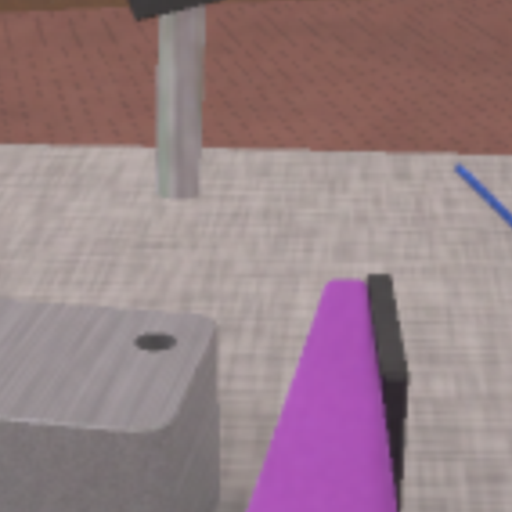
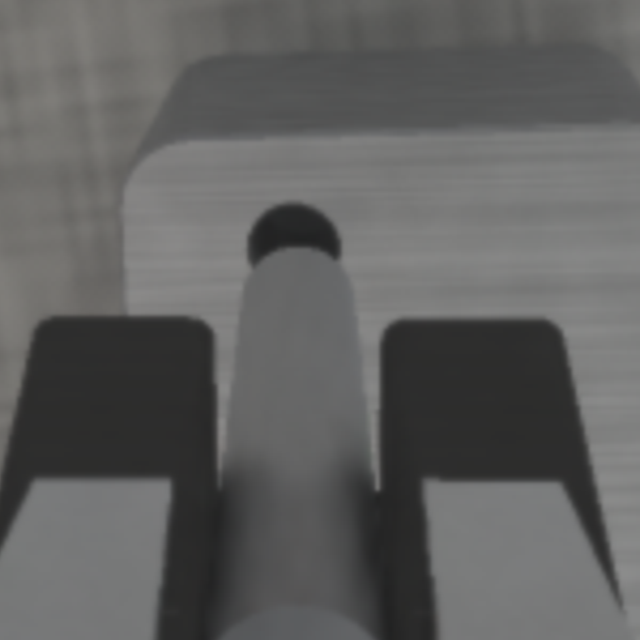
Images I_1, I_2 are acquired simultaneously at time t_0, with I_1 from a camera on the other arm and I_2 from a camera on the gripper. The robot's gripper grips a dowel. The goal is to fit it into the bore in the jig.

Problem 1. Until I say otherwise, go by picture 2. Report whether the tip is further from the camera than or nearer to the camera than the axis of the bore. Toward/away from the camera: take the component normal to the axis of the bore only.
nearer
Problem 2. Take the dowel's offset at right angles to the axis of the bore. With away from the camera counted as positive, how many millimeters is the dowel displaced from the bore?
-5.5 mm
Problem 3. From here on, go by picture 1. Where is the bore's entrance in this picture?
[155, 341]
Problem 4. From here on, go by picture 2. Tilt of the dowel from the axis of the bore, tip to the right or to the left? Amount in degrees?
2° left
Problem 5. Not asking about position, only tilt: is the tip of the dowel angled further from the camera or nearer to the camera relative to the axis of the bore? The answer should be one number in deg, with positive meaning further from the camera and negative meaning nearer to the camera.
3
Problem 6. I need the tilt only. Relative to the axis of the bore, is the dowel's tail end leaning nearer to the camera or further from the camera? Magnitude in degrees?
3° nearer
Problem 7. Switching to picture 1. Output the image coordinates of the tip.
[177, 191]
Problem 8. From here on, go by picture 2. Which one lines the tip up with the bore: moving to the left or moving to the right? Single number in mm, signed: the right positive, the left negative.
-0.9
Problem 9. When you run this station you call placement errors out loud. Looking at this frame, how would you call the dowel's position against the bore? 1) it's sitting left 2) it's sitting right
2
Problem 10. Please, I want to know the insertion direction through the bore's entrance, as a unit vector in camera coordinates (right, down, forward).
[0.04, -0.12, 0.99]
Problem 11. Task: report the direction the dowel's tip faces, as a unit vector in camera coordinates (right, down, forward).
[0.00, -0.07, 1.00]
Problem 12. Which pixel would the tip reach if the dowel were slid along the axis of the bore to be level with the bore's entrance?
[311, 190]
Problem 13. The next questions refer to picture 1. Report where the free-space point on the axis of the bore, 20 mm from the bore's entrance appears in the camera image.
[153, 245]
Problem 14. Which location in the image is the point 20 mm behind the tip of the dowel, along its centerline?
[180, 88]
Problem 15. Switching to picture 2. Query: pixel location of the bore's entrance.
[293, 249]
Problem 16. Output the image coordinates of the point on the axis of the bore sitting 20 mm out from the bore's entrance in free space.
[283, 322]
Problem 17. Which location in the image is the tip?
[298, 303]
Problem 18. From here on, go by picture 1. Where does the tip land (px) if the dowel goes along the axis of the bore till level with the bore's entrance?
[180, 347]
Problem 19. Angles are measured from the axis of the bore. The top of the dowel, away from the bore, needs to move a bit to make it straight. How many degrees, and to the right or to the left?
2° to the left
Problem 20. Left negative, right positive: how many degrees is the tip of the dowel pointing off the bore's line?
-2°
